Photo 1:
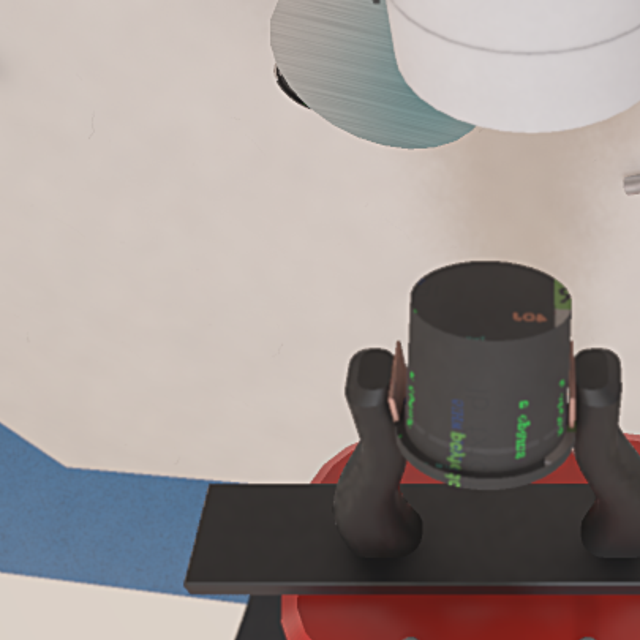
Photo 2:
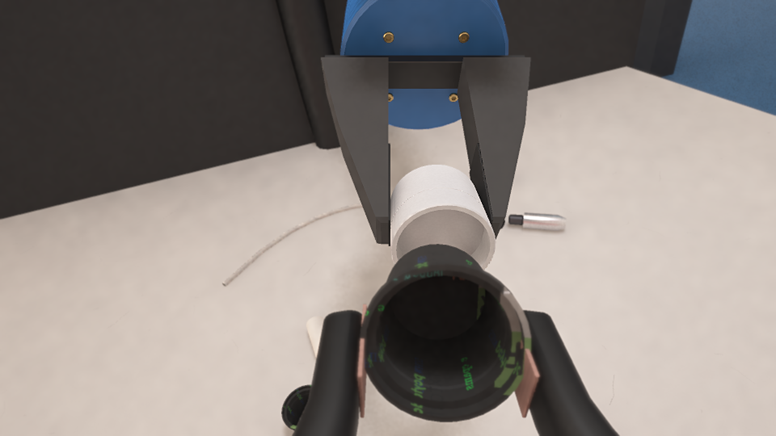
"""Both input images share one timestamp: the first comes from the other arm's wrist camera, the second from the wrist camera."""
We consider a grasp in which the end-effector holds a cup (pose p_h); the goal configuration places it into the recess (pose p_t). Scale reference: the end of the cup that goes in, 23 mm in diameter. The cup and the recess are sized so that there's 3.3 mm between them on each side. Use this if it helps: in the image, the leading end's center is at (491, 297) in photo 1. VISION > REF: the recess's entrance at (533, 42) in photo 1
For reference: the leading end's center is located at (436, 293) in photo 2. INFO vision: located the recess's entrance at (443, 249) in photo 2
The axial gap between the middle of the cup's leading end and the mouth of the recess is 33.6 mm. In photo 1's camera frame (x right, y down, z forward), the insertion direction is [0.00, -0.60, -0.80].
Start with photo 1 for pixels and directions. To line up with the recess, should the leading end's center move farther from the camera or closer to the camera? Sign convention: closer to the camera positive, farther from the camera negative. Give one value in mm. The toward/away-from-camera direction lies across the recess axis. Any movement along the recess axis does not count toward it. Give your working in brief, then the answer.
Photo 1: leading end at (491, 297), recess at (533, 42)
Photo 2: leading end at (436, 293), recess at (443, 249)
Let g be the gap along the axis, d the offset away from photo 1's camera, and s the offset to the right in photo 1
s ≈ -7.3 mm
In photo 1 it looks 34.4 mm out along the axis: 0.81 g - 0.58 d - 0.02 s = 34.4
In photo 2 it looks 9.4 mm out along the axis: 0.6 g + 0.76 d + 0.24 s = 9.4
Solving: g = 33.7 mm, d = -12.0 mm
Final answer: -12.0
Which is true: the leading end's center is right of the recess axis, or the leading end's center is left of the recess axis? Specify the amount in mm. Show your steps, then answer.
Leading end at (491, 297), recess at (533, 42)
Gap along the axis ≈ 33.6 mm
Pushed straight in, it lands at (474, 109)
Its miss has a component of 62.3 px left
Scale that way ≈ 8.59 px/mm
Offset = 62.3 / 8.59 = 7.3 mm
Final answer: Left, 7.3 mm
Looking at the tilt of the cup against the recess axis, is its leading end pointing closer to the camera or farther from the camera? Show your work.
Leading end at (491, 297)
20 mm back along its center line: (486, 411)
If it were straight, that would be at (498, 376)
The difference has a component of 38.7 px closer to the camera
At about 5.36 px/mm, that's 38.7 / 5.36 = 7.2 mm
Its back end leans asin(7.2 / 20) = 21° that way, so its leading end points farther from the camera
Final answer: Farther
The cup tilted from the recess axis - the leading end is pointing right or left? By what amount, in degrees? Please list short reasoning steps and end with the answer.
Leading end at (491, 297)
20 mm back along its center line: (486, 411)
If it were straight, that would be at (498, 376)
The difference has a component of 12.6 px left
At about 6.4 px/mm, that's 12.6 / 6.4 = 2.0 mm
Its back end leans asin(2.0 / 20) = 6° that way, so its leading end points right
Final answer: Right, 6 degrees
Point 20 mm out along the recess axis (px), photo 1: (536, 166)
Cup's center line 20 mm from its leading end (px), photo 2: (442, 335)
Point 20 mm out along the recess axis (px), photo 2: (452, 293)
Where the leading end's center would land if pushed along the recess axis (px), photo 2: (424, 216)
